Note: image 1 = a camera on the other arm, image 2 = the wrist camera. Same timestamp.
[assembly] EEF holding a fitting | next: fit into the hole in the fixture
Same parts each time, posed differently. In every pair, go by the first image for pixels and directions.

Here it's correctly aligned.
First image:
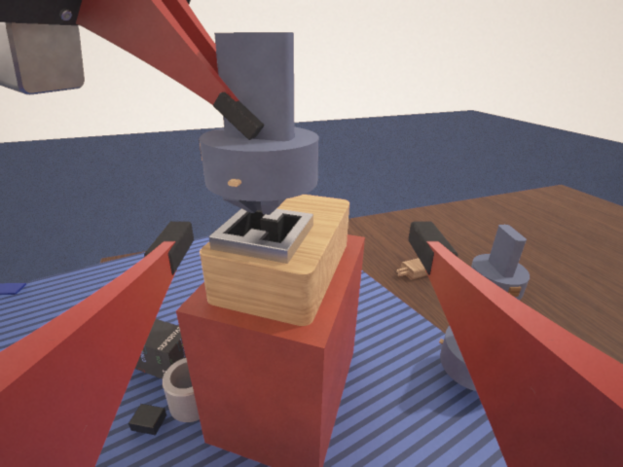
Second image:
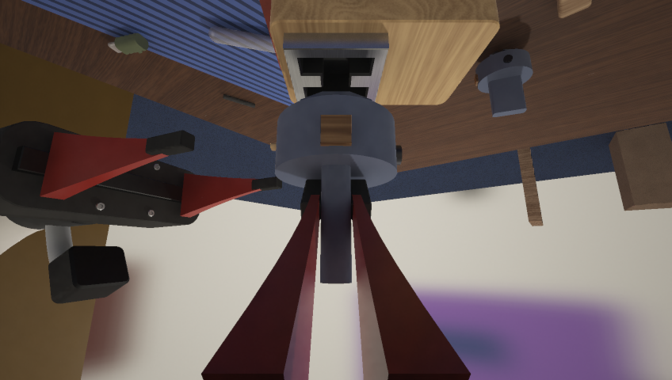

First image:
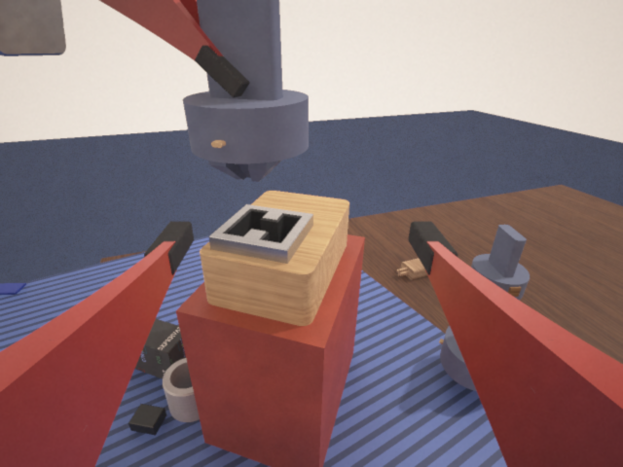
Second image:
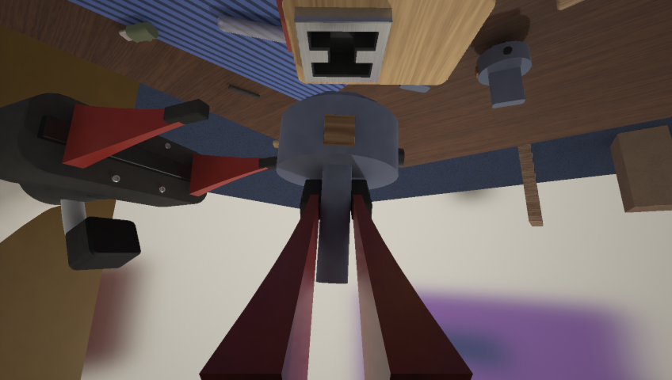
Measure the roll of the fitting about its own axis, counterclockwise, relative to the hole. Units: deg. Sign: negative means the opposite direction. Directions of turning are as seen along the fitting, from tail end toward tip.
-1

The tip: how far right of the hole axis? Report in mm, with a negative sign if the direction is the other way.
-4

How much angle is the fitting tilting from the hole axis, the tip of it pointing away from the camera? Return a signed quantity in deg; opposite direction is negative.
2
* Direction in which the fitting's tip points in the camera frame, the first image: [0.01, 0.86, 0.51]

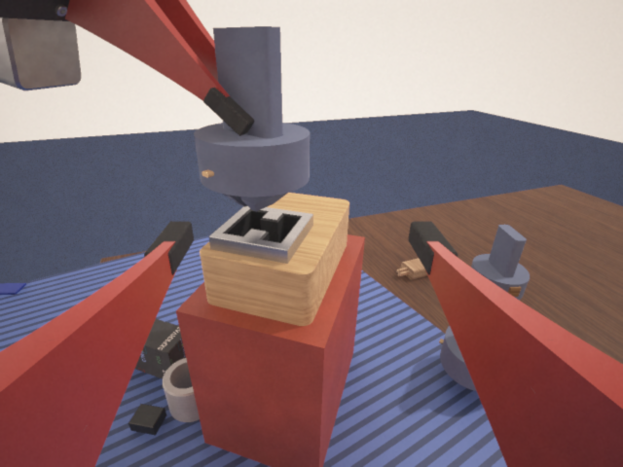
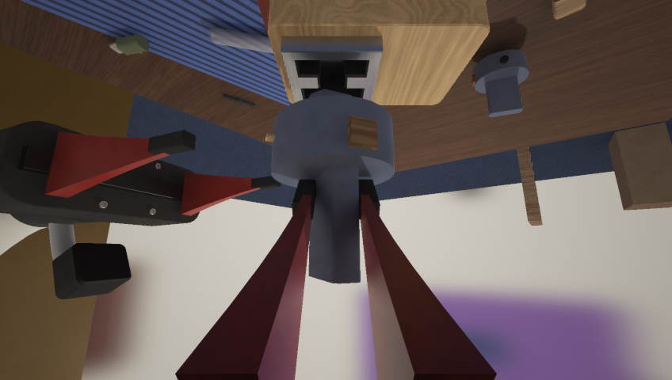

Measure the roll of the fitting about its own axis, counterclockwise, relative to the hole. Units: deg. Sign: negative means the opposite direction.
-22

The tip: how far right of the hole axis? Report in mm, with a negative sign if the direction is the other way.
-3

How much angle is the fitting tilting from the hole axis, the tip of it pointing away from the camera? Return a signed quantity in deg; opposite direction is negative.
0
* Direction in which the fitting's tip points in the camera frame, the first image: [0.00, 0.88, 0.48]

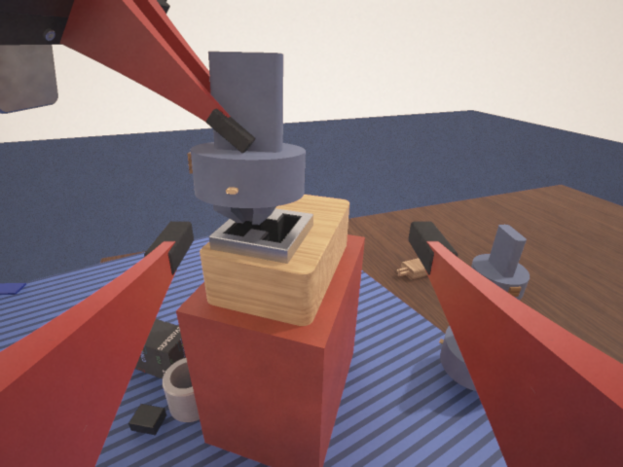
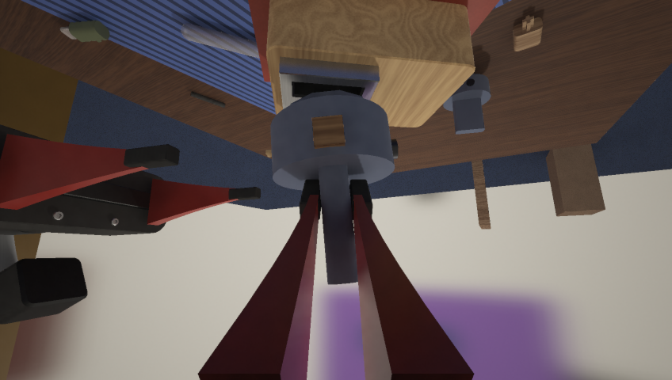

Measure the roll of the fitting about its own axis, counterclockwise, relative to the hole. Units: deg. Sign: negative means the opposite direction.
10

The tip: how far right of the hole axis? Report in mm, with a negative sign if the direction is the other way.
-7

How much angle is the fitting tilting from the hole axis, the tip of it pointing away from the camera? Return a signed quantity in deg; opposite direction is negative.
-5
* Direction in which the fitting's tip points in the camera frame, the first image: [-0.03, 0.91, 0.40]
